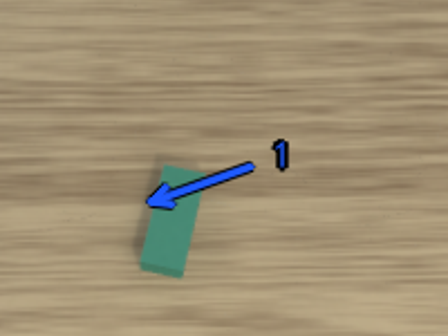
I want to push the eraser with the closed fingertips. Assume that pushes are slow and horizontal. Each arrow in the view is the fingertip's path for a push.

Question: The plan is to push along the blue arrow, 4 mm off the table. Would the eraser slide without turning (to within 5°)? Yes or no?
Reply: No
